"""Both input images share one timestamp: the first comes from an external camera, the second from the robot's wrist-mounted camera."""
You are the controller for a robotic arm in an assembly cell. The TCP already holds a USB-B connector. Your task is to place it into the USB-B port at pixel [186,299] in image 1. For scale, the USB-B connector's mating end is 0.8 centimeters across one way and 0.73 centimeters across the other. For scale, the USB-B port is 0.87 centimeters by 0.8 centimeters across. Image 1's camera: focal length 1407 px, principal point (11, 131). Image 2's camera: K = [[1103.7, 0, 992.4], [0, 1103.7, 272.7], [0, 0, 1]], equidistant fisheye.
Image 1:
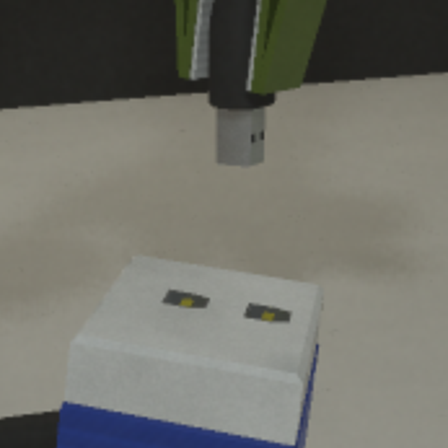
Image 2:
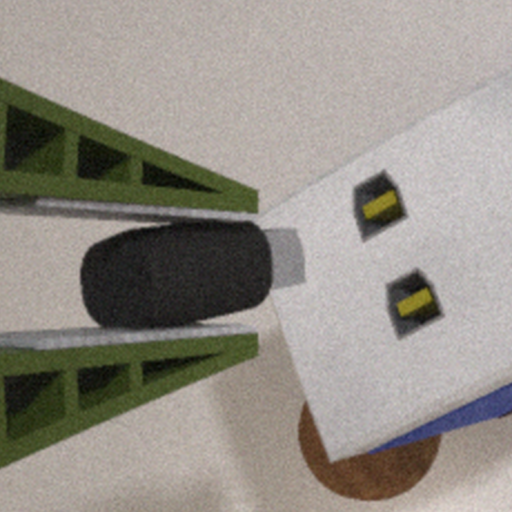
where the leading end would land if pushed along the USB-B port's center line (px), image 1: (223, 305)
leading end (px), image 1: (241, 162)
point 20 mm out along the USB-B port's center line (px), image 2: (344, 305)
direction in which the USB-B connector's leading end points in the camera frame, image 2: [-0.04, -0.10, 0.99]
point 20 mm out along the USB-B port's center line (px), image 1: (197, 208)
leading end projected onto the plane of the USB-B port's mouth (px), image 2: (393, 258)
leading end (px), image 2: (282, 255)
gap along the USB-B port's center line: 30.8 mm
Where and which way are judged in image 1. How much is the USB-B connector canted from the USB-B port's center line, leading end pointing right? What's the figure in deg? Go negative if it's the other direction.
6
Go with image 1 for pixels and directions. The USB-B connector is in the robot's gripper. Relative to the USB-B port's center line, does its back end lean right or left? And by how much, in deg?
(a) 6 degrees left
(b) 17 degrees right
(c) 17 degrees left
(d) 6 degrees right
a
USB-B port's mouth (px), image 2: (411, 302)
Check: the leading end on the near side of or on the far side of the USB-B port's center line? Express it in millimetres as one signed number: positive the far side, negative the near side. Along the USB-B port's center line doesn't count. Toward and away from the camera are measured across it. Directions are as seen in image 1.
-0.4
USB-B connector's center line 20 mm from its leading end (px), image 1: (242, 65)
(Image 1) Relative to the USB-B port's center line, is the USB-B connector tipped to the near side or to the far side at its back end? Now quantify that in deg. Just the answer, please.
1 degree to the far side
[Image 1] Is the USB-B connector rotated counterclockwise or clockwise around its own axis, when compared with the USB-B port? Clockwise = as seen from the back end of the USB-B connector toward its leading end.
clockwise
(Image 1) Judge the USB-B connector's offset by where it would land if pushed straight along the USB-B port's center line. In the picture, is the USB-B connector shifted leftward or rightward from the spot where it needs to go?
It's shifted rightward.
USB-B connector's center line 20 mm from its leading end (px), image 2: (194, 270)
